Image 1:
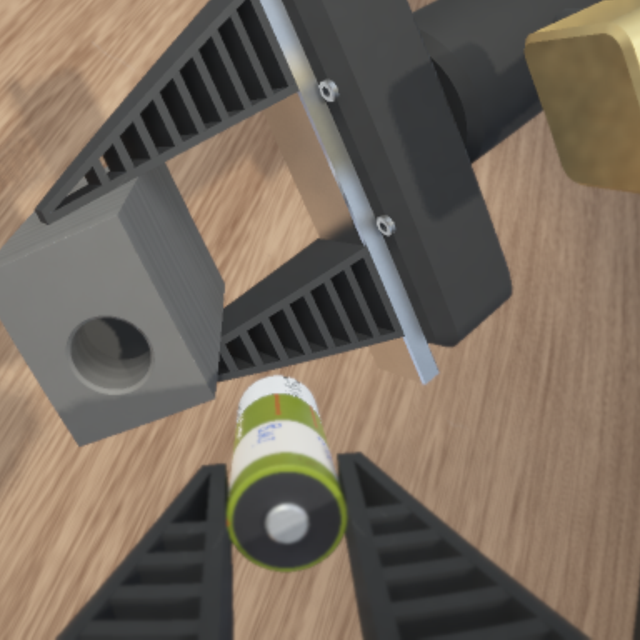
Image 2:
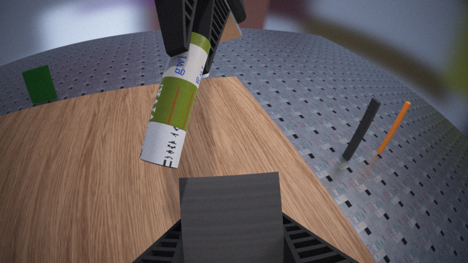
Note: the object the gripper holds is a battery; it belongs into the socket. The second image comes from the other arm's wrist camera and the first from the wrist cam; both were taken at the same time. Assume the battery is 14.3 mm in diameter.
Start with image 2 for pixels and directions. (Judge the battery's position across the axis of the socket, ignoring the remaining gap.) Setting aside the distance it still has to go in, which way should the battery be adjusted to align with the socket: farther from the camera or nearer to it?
Farther
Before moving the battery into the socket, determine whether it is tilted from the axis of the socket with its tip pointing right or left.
left
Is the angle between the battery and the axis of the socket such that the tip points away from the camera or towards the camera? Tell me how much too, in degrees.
away, 9.5 deg
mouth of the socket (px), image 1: [109, 356]
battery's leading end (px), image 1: [277, 413]
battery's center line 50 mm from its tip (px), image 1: [287, 521]
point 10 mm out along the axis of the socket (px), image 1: [100, 383]
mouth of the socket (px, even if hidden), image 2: [220, 178]
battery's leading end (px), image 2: [158, 163]
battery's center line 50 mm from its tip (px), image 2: [194, 41]
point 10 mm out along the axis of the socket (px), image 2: [219, 156]
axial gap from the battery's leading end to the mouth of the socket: 4.3 mm
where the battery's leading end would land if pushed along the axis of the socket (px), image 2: [158, 175]
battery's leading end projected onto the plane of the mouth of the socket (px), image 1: [276, 401]
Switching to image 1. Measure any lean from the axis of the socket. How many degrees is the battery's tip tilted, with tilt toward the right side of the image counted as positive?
3.1°
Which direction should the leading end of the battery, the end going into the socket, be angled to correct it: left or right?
left
